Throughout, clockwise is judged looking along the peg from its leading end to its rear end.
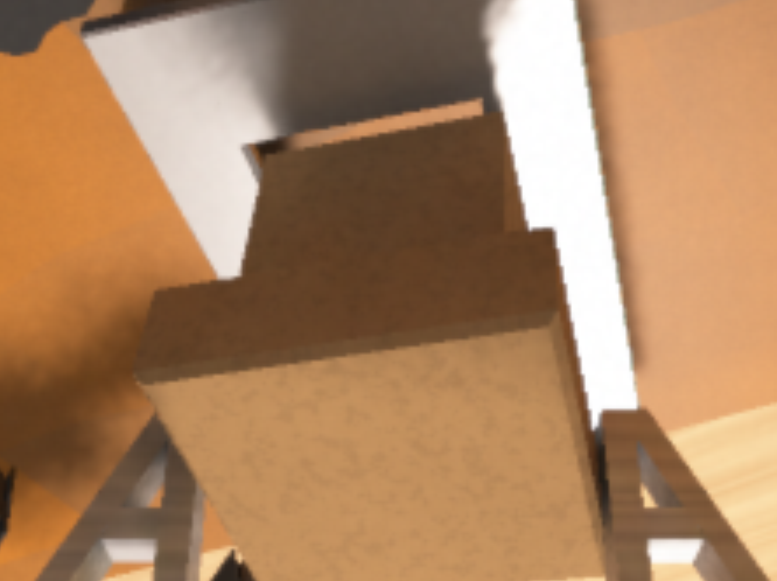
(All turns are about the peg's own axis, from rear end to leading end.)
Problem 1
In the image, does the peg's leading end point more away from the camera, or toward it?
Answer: Away

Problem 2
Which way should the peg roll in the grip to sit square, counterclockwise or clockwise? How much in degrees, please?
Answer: Counterclockwise, 14°

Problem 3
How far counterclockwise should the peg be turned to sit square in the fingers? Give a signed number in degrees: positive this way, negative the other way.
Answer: 14
